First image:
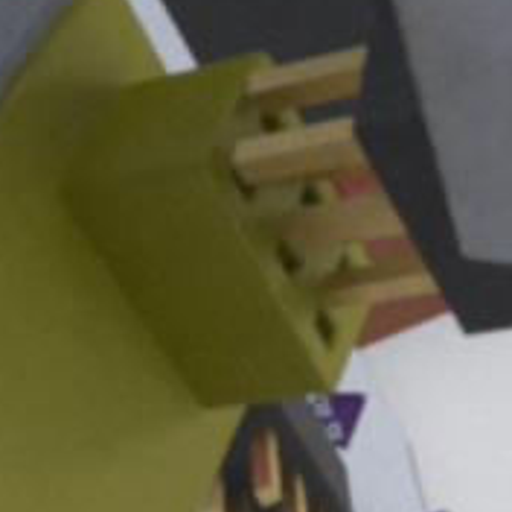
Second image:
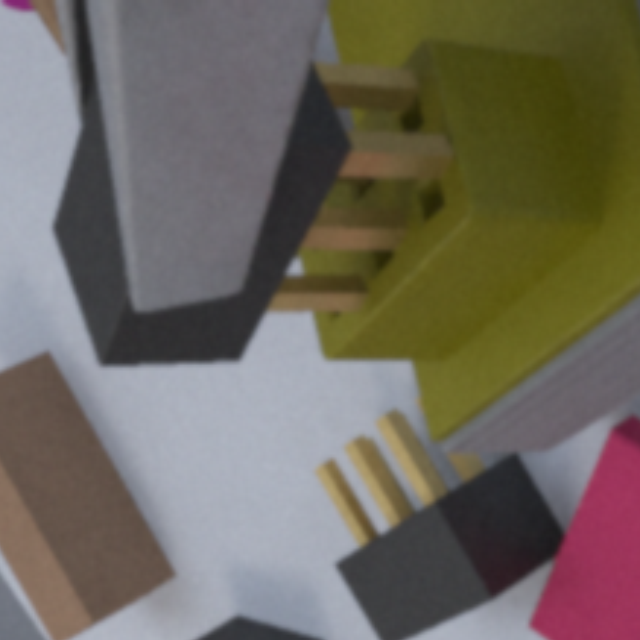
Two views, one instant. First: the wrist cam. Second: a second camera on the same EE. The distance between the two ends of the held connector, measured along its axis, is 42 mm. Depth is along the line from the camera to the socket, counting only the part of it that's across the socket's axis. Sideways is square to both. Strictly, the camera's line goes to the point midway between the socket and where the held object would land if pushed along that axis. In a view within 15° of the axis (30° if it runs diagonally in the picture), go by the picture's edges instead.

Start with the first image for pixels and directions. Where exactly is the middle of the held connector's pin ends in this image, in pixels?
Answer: [294, 197]
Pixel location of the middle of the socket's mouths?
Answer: [302, 229]
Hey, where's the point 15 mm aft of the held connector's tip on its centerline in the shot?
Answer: [392, 177]
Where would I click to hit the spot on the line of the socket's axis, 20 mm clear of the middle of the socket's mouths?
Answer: [430, 205]
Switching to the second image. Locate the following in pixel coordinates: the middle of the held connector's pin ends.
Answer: [383, 196]
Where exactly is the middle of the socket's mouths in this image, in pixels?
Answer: [369, 212]
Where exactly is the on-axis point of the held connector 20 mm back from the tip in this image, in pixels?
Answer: [258, 193]
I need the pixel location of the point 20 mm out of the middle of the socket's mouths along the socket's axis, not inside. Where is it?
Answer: [247, 203]
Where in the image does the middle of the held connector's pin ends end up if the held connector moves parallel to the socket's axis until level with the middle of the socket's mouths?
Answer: [387, 197]
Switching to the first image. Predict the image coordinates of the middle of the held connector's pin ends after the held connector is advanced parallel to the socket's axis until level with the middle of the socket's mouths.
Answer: [288, 198]
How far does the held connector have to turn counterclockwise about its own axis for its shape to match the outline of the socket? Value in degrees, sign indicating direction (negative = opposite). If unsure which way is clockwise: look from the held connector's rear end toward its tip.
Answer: -12
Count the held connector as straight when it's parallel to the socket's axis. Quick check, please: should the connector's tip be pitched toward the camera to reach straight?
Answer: No
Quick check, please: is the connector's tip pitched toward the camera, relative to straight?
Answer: Yes
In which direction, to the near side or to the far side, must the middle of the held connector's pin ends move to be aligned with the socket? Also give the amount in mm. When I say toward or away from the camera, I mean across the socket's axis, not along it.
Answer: far side, 1.7 mm
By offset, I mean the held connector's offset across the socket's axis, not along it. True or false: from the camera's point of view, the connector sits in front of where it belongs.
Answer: True
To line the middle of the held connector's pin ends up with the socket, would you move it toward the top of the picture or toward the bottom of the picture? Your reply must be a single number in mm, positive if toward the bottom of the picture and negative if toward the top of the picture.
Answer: 4.3
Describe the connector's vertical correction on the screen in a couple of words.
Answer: Move it down
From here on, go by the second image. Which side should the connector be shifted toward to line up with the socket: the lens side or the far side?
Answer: the far side
